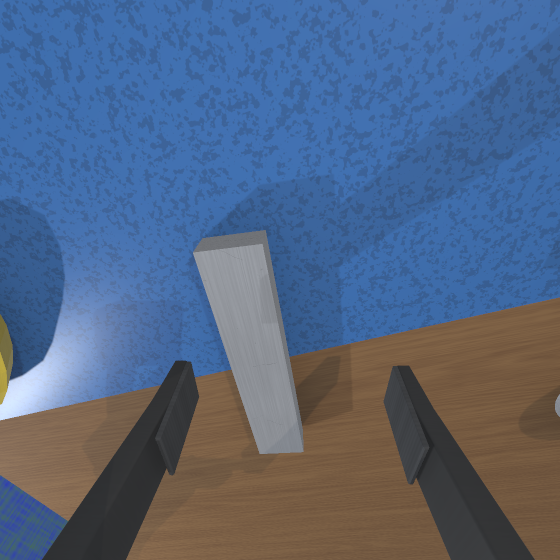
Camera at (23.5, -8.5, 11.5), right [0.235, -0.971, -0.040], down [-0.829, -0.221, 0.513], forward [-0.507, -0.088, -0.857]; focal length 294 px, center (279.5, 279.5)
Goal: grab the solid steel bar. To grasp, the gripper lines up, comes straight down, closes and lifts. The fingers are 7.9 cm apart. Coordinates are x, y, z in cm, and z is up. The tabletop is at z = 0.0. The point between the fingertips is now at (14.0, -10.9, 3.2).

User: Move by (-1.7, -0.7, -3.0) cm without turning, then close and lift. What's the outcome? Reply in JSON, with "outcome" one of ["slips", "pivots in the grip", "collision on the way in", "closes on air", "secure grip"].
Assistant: {"outcome": "secure grip"}
